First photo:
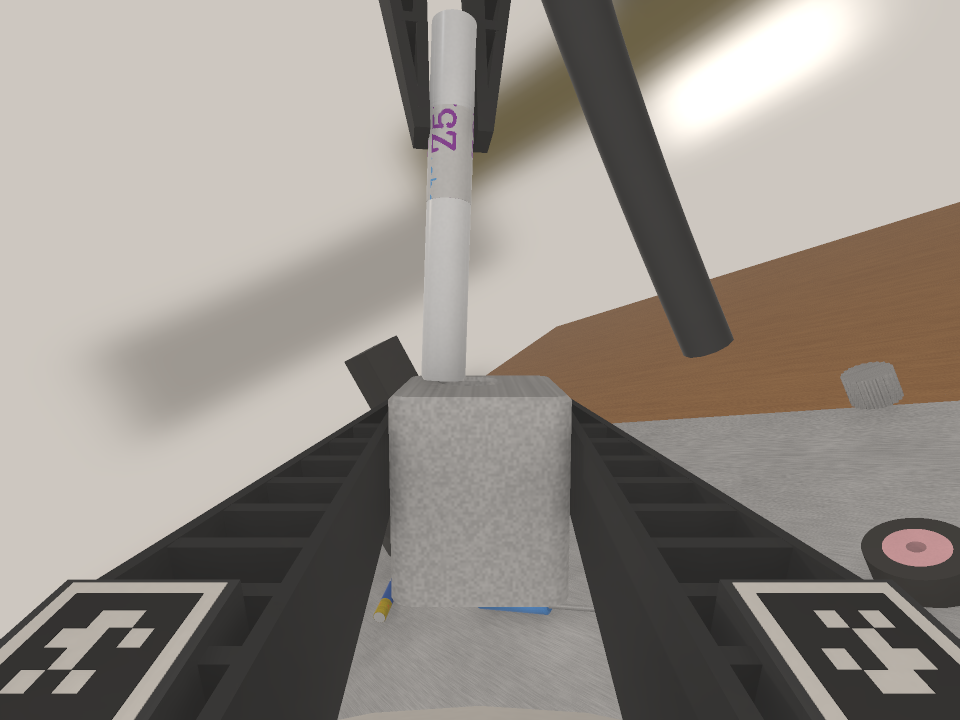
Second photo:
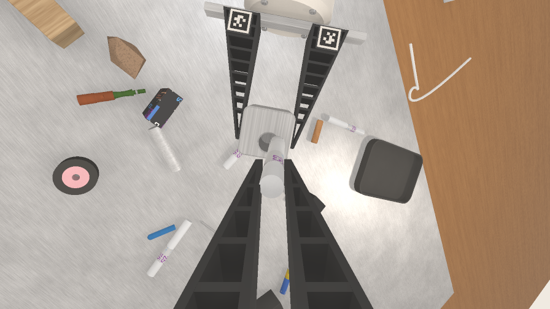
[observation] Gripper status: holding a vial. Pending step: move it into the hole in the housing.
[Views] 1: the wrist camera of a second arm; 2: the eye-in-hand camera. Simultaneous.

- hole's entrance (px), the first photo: (470, 381)
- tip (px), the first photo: (443, 379)
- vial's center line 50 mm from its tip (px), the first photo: (449, 171)
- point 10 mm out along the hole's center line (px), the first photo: (470, 340)
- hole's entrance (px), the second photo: (268, 142)
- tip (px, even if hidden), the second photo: (277, 142)
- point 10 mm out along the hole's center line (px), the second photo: (267, 145)
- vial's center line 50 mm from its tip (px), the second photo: (274, 163)
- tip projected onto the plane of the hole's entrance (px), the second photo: (277, 142)
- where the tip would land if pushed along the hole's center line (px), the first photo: (443, 381)
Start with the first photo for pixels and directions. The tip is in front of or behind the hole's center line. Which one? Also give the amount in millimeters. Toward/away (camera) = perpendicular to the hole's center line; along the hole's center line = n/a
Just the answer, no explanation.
in front, 1.0 mm
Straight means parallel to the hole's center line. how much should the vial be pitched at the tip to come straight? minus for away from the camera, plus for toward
-4°
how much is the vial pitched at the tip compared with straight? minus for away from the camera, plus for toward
+4°
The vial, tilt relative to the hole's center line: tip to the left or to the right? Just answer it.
left
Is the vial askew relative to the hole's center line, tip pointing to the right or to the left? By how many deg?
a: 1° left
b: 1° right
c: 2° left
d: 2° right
c
